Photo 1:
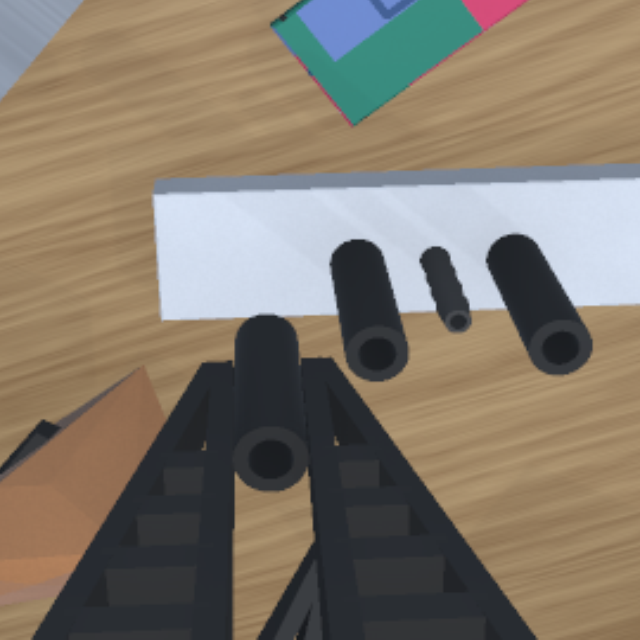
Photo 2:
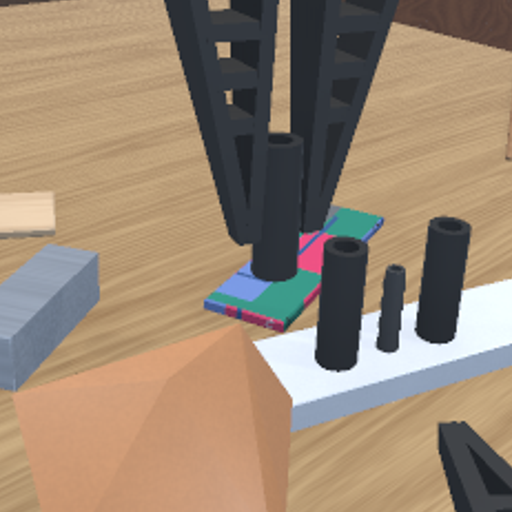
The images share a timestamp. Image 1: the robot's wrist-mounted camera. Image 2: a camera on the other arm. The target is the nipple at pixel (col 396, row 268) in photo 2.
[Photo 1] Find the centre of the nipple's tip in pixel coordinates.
(458, 321)
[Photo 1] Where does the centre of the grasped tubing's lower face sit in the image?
(266, 341)
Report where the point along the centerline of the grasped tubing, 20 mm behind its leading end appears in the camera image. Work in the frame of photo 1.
(269, 410)
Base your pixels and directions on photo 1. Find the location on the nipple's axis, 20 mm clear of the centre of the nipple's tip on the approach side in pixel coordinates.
(484, 390)
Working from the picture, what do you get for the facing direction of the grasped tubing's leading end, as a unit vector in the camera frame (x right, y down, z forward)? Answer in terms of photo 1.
[-0.01, -0.27, 0.96]
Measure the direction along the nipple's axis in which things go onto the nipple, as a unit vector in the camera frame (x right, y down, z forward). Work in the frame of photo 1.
[-0.02, -0.30, 0.95]
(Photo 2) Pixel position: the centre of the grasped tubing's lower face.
(274, 271)
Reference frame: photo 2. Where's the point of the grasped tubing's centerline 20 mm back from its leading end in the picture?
(277, 189)
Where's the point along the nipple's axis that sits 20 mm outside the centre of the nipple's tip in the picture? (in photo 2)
(404, 194)
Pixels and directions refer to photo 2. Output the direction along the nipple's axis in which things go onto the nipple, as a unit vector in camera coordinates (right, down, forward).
[-0.06, 0.92, 0.39]
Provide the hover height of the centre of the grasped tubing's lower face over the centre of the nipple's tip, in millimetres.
5.6 mm
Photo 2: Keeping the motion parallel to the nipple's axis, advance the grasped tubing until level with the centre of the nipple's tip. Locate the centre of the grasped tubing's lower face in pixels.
(273, 293)
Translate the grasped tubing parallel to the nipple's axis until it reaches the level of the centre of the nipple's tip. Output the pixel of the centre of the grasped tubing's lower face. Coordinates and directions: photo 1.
(265, 323)
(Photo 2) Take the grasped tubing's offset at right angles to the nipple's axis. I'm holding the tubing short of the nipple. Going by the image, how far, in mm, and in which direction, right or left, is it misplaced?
28.5 mm, left
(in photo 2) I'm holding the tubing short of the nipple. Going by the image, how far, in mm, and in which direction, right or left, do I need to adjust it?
28.5 mm, right
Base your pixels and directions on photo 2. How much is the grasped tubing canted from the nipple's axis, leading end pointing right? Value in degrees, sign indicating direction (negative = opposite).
+1
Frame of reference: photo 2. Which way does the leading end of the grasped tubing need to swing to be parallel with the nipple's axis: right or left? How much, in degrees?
Left, 1°
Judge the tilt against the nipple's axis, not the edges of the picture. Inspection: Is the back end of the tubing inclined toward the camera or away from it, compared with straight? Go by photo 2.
The back end is inclined 2° away from the camera.
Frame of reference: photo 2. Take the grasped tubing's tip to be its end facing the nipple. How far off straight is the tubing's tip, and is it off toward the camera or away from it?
2°, toward the camera
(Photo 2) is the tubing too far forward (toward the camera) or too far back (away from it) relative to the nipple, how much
too far forward, 17.6 mm
